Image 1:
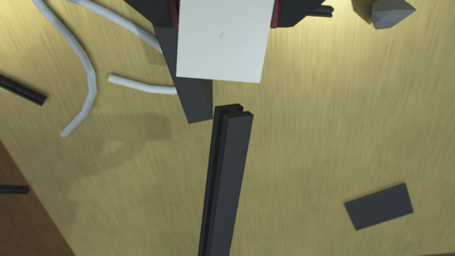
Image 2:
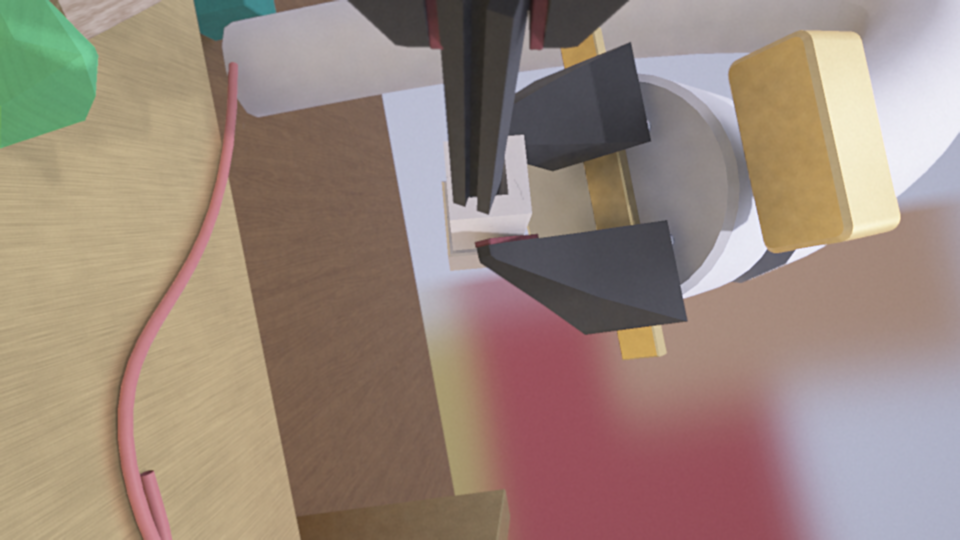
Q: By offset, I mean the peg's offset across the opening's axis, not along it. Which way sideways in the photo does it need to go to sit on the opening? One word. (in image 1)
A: left

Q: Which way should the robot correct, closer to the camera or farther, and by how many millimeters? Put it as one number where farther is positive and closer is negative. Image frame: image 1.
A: -3.8 mm

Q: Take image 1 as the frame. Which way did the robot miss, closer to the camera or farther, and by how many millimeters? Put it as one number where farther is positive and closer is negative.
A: +3.8 mm
